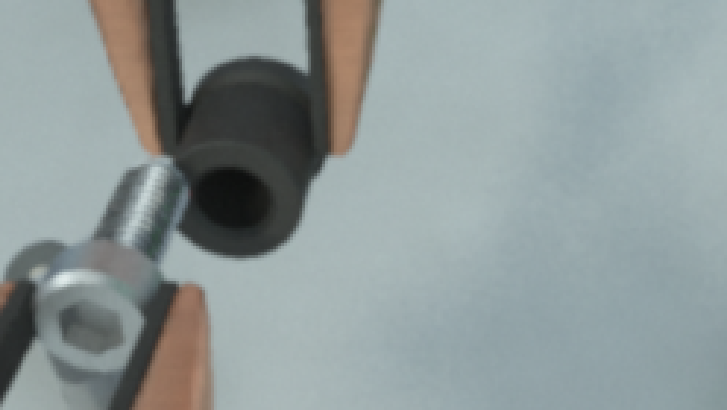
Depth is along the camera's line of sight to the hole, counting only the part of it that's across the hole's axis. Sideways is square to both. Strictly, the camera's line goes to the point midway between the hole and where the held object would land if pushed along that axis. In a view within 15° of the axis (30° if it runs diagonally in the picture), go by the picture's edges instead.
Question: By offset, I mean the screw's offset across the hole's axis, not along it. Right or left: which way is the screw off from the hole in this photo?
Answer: It's off to the left.
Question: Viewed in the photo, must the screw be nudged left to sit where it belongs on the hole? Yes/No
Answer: No
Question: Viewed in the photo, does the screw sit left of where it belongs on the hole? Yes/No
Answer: Yes
